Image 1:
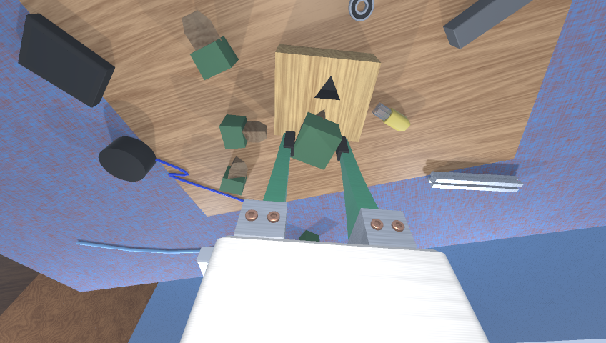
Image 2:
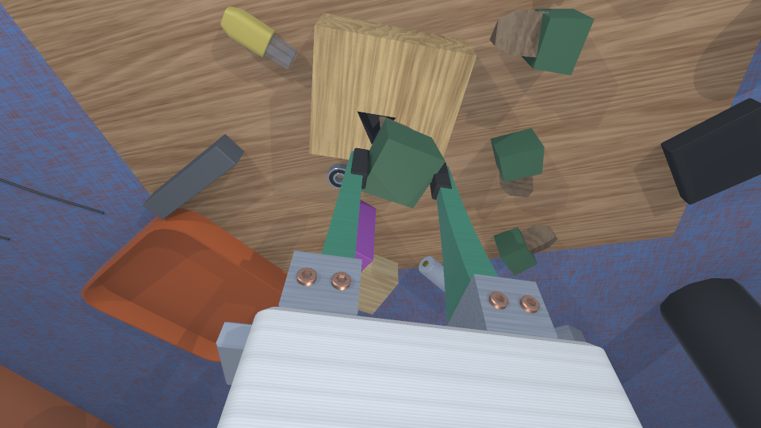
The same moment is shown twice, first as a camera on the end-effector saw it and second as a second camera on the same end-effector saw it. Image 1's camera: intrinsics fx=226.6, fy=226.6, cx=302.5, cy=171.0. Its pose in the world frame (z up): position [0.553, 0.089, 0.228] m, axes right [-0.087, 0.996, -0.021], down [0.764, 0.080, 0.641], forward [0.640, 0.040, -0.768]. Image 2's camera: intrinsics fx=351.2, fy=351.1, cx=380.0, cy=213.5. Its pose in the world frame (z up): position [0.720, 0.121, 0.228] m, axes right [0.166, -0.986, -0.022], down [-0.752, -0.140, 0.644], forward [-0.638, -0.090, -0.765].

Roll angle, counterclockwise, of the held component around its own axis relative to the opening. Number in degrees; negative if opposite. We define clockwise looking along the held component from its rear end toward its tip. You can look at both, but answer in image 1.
-16
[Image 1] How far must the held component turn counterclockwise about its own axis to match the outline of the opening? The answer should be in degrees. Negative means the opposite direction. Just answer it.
+16
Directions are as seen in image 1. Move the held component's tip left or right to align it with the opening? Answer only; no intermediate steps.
right
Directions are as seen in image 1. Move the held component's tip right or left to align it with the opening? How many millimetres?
right, 11 mm
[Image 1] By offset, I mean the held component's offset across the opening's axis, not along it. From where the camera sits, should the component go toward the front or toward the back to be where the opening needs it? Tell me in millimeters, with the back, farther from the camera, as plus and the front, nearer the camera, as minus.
-11 mm
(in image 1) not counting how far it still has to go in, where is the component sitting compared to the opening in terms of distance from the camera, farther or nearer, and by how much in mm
farther, 11 mm
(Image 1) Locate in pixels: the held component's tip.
(318, 118)
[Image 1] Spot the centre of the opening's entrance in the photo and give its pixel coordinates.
(328, 91)
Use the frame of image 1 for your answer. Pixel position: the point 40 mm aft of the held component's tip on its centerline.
(315, 145)
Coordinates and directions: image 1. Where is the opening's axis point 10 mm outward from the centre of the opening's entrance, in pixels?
(329, 95)
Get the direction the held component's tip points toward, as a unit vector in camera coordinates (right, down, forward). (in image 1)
[0.11, -0.63, 0.77]
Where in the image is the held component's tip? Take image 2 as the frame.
(392, 127)
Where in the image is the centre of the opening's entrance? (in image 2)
(375, 125)
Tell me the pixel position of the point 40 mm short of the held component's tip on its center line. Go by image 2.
(400, 170)
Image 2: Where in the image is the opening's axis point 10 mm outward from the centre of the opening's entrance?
(374, 132)
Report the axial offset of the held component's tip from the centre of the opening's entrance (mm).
27 mm
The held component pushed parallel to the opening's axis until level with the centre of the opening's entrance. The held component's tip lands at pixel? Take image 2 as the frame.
(392, 106)
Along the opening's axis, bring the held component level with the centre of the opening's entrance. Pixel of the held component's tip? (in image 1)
(317, 105)
